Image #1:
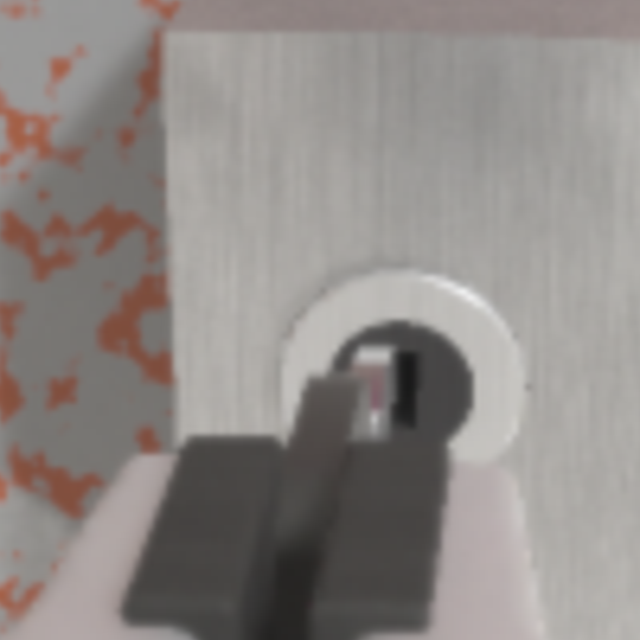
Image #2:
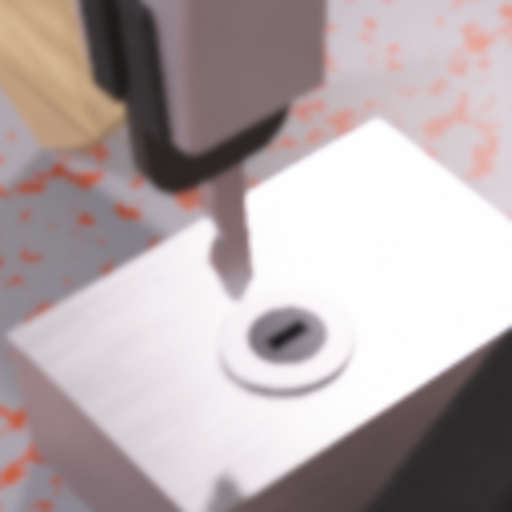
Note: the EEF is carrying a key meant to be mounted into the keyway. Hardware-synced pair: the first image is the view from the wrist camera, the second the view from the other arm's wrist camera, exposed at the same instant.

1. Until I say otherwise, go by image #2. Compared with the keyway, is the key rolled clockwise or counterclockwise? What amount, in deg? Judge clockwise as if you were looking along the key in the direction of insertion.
0°
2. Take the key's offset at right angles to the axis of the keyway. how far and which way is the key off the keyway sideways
7.1 mm left
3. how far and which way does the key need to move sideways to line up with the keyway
7.1 mm right
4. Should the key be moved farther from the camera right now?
Yes
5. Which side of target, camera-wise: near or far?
Near.
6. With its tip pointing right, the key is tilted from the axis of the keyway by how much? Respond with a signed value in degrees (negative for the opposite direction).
0
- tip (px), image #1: (377, 359)
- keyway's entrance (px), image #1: (400, 389)
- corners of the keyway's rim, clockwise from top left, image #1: (383, 351), (418, 352), (417, 427), (383, 426)
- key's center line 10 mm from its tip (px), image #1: (366, 410)
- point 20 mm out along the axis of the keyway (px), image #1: (380, 490)
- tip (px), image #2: (234, 297)
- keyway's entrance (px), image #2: (287, 335)
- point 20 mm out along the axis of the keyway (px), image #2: (278, 242)
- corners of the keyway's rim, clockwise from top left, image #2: (263, 341), (299, 319), (311, 329), (275, 352)
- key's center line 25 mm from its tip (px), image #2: (218, 170)
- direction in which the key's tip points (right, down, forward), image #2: [-0.06, 0.69, 0.72]
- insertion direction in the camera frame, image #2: [-0.06, 0.69, 0.72]
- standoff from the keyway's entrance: 15.4 mm
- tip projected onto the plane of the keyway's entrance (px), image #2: (242, 367)
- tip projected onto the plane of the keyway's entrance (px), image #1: (393, 290)
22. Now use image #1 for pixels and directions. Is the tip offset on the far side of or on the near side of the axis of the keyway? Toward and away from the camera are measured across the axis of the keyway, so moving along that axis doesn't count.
near side
